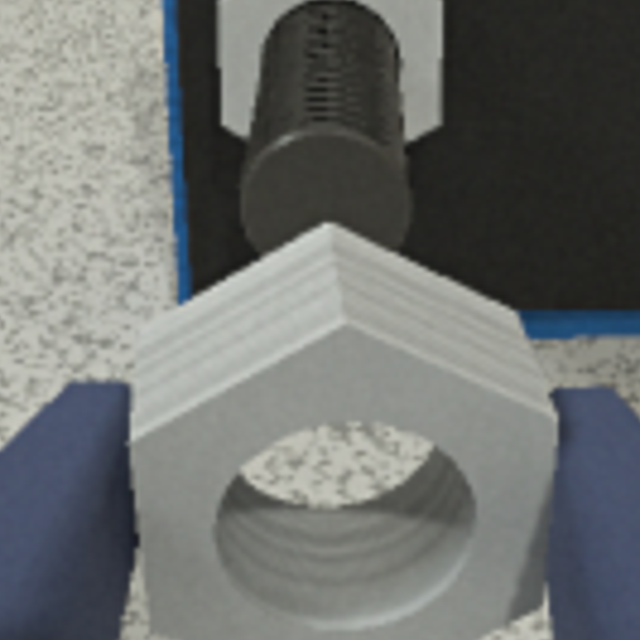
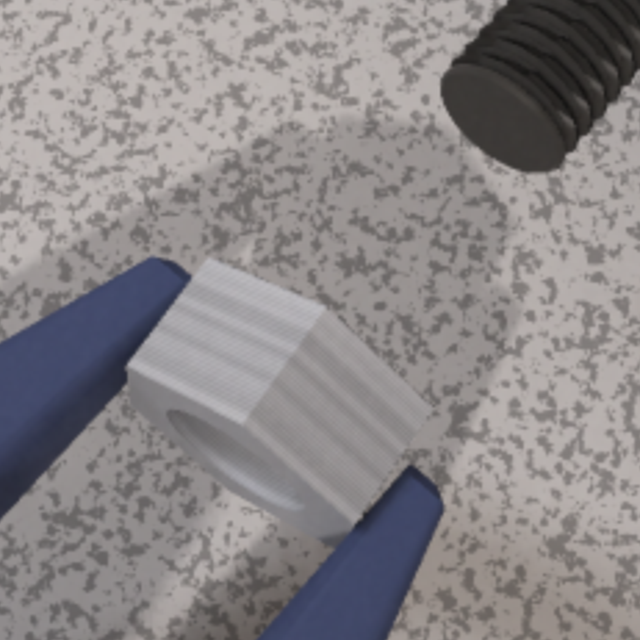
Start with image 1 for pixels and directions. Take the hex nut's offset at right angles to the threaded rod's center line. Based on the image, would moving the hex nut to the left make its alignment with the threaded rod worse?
No
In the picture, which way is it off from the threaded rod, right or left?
right
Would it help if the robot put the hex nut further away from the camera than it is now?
No
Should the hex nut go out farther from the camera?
No
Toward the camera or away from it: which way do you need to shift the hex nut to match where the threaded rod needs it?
Toward
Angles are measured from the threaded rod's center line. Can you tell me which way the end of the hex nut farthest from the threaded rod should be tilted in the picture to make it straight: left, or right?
Left
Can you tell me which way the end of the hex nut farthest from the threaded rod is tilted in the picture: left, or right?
Right
